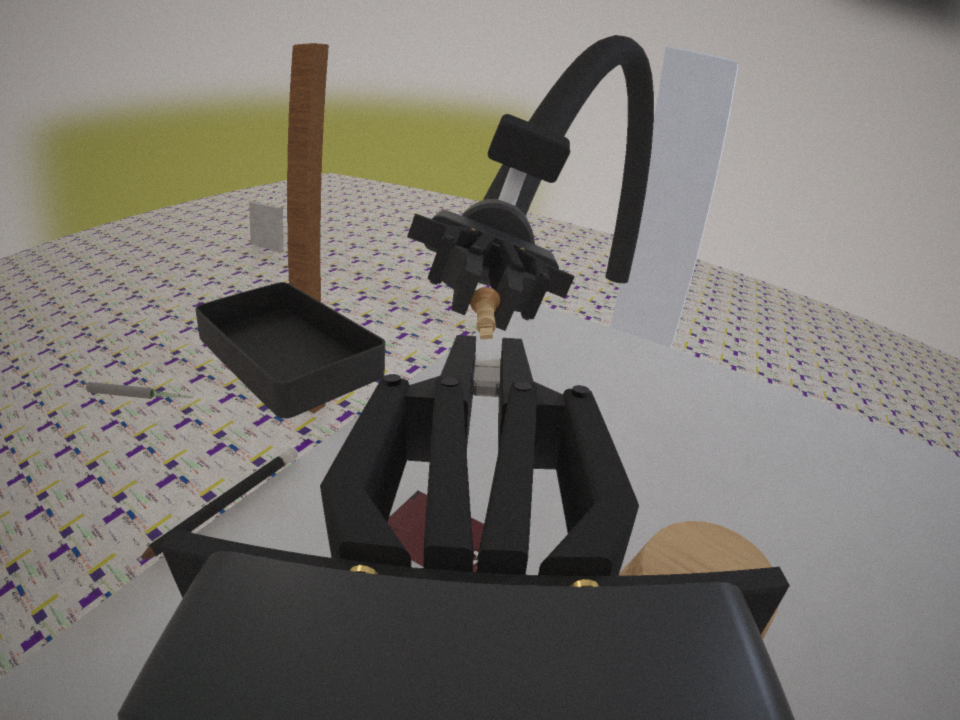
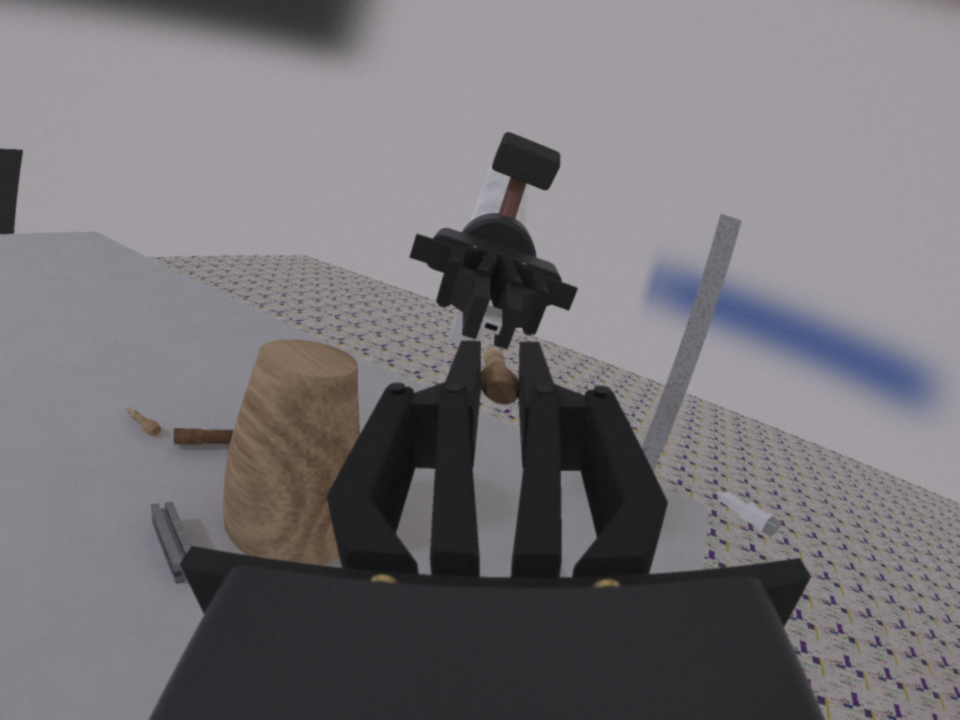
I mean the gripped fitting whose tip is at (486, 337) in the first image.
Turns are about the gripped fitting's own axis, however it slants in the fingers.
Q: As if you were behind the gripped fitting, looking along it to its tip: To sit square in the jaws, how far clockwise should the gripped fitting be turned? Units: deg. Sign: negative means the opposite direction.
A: -26
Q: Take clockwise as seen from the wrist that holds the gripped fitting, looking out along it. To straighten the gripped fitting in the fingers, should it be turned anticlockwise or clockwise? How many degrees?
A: anticlockwise, 26°
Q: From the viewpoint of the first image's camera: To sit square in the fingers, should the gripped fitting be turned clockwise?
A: yes
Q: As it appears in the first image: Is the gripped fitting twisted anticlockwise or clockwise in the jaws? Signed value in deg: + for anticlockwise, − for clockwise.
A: 26
